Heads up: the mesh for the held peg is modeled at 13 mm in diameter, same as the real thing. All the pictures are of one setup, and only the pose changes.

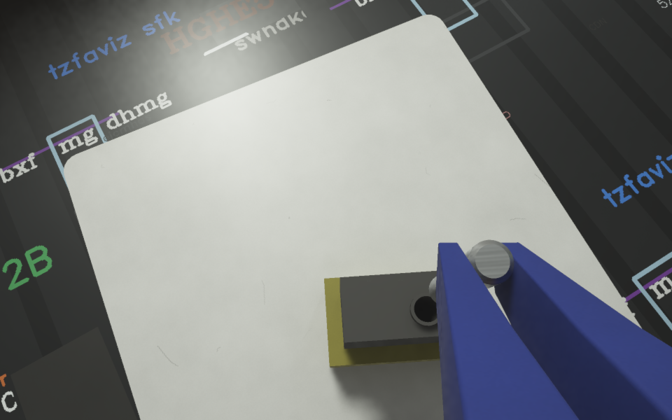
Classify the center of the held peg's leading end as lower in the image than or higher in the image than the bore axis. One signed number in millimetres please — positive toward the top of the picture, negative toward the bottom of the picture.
0
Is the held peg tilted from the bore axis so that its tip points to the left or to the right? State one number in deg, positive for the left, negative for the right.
-1
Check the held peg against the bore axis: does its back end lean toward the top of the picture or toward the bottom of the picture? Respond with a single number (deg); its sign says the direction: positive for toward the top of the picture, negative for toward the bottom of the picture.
-4
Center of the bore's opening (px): (427, 309)

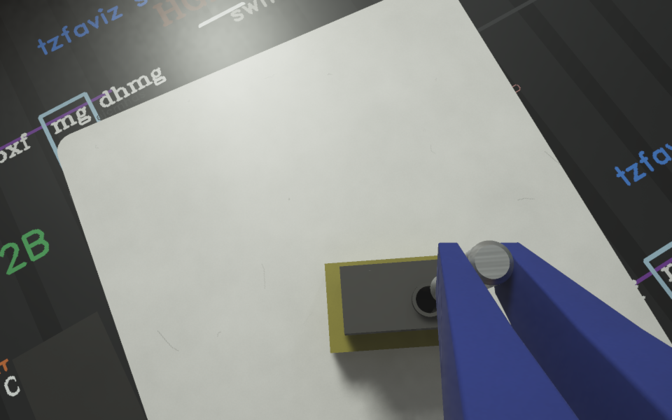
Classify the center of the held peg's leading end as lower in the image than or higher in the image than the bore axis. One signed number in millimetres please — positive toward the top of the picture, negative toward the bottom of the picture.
0
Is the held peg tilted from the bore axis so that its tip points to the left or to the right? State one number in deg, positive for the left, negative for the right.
-1
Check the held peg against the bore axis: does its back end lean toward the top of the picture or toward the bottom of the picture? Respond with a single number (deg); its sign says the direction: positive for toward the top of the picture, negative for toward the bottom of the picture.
0
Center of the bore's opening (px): (429, 299)

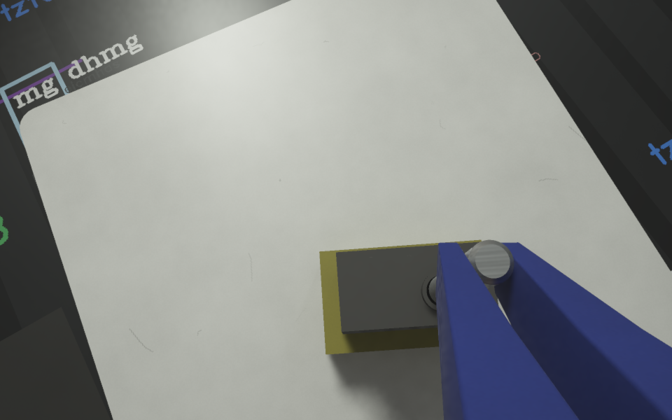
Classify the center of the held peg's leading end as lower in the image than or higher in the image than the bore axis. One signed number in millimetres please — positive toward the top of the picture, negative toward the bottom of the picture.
0
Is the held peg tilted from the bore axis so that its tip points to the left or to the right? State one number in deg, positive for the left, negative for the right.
0
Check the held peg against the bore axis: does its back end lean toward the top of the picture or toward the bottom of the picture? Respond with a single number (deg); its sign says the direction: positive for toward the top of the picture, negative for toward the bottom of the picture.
0
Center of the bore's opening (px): (442, 290)

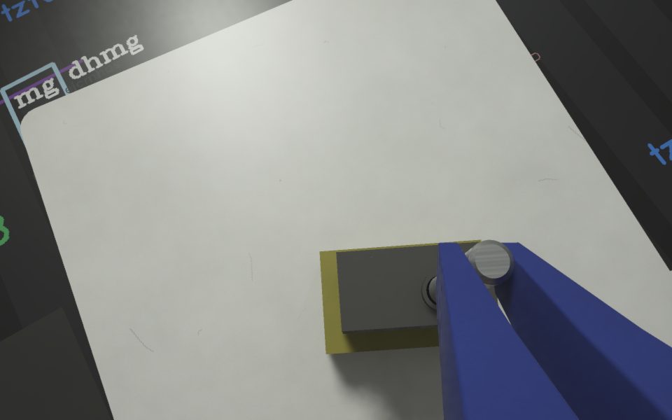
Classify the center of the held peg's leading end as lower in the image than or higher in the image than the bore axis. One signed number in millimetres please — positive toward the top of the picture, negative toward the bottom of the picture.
0
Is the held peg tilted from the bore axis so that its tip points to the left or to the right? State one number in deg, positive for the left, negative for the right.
0
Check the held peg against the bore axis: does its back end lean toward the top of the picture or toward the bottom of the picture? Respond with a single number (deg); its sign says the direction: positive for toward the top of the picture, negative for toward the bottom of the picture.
0
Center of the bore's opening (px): (442, 290)

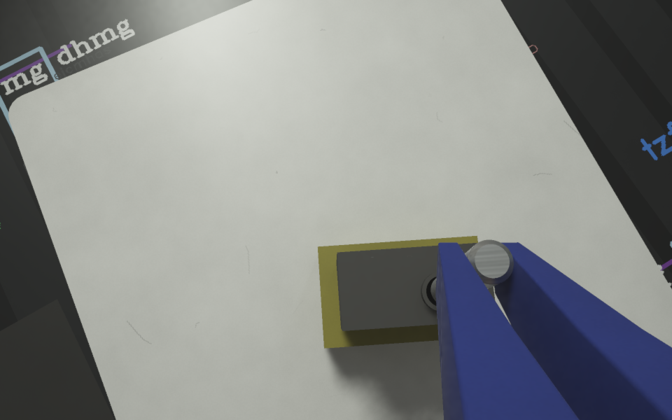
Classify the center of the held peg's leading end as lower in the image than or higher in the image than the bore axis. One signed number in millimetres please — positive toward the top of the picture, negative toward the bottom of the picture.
0
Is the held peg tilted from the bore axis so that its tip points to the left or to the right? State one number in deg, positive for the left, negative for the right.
-3
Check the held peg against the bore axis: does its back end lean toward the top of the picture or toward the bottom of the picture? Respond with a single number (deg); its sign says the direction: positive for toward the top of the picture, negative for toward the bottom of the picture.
3
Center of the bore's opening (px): (441, 291)

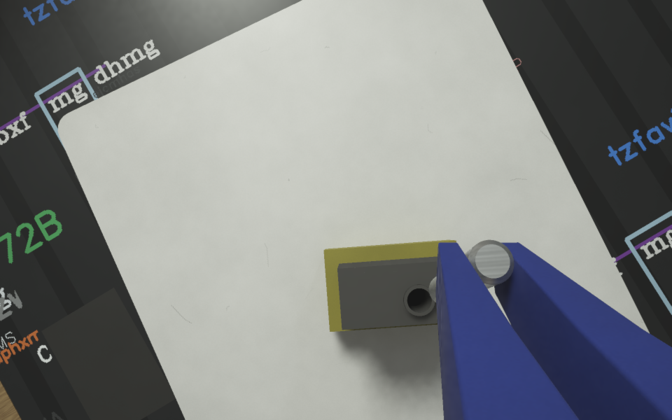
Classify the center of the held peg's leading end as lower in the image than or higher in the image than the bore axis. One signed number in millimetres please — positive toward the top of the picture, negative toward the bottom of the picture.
14
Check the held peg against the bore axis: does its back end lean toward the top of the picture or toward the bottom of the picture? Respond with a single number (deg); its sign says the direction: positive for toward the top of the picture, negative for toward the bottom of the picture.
12
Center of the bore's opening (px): (419, 300)
